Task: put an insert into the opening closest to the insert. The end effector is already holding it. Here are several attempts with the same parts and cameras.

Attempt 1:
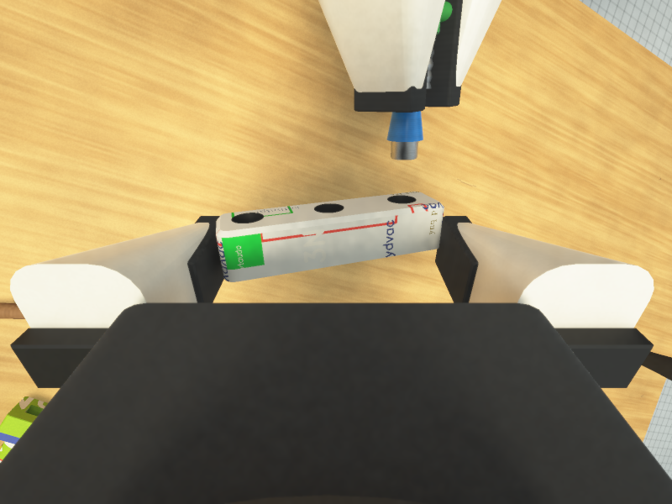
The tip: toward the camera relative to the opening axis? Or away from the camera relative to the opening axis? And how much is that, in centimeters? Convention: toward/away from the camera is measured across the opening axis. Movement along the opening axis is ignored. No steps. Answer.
0.00 cm
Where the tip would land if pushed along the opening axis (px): (401, 199)

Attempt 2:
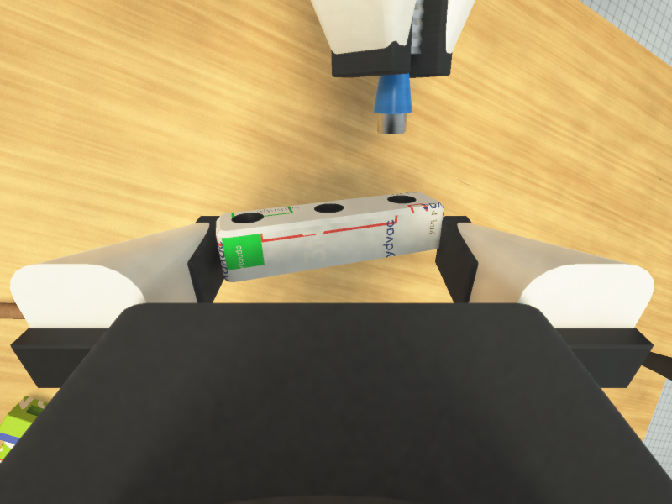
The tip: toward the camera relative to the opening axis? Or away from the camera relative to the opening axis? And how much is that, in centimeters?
Toward, 0.65 cm
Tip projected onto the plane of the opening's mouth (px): (388, 204)
